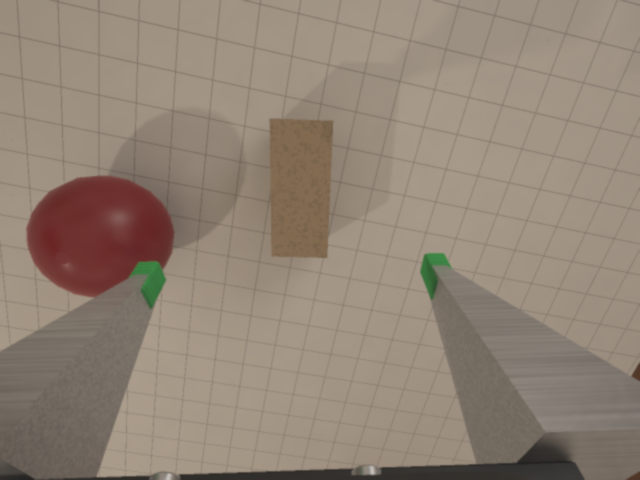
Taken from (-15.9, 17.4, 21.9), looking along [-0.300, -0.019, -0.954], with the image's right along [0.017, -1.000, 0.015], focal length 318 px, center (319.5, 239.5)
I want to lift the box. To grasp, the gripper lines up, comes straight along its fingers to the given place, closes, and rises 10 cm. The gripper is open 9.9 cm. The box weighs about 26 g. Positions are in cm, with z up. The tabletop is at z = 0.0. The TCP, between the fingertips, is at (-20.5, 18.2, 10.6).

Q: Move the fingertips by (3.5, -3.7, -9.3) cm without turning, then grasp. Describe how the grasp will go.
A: A finger hits the box on the way in.

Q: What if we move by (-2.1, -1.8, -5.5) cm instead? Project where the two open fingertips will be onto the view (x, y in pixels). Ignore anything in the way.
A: (245, 267) and (418, 262)

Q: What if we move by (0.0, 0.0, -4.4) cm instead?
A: (202, 237) and (394, 231)

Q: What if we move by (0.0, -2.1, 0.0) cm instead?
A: (218, 271) and (475, 263)

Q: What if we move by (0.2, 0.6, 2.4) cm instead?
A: (104, 294) and (426, 284)

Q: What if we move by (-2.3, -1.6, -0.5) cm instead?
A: (214, 317) and (449, 309)

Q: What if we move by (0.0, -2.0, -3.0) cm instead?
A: (234, 246) and (441, 239)

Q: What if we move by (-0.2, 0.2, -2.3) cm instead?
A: (181, 254) and (400, 248)
